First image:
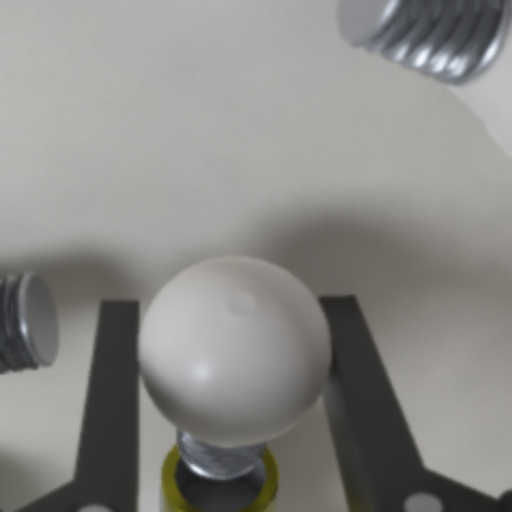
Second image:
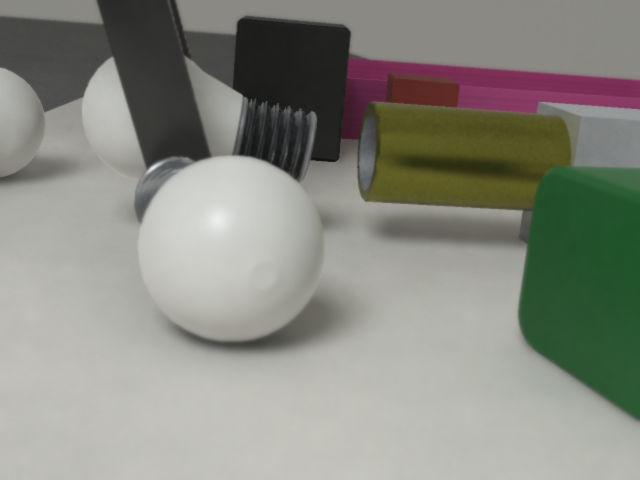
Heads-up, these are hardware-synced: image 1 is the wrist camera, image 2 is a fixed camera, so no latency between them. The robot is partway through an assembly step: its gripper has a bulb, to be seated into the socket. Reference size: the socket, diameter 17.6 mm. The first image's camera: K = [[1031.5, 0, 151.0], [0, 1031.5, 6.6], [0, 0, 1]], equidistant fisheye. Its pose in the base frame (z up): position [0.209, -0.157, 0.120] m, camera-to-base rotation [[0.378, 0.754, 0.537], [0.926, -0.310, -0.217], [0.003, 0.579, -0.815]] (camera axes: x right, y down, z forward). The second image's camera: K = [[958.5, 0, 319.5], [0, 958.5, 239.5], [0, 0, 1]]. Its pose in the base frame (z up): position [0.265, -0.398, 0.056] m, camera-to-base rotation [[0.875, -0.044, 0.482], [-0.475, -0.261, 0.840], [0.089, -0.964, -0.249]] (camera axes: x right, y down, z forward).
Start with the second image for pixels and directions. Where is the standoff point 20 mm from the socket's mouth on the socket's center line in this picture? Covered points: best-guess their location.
(280, 146)
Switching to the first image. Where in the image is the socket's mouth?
(220, 474)
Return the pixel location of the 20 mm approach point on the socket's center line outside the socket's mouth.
(221, 422)
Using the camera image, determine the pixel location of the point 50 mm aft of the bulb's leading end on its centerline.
(241, 305)
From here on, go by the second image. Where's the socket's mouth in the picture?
(367, 151)
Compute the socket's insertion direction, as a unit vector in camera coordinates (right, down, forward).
[0.99, 0.05, 0.16]
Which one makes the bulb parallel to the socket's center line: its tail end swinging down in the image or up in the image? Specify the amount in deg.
down, 8°
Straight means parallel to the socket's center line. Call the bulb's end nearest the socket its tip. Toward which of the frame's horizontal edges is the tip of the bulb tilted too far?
Toward the bottom edge
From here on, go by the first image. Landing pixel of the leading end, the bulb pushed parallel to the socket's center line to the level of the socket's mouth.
(220, 474)
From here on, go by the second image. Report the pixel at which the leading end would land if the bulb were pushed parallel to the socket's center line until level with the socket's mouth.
(367, 151)
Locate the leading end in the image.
(308, 147)
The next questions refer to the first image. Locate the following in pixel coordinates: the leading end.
(221, 439)
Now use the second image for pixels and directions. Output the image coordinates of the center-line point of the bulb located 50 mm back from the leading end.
(86, 101)
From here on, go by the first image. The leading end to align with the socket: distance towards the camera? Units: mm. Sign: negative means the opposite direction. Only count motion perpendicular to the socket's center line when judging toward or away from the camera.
0.0
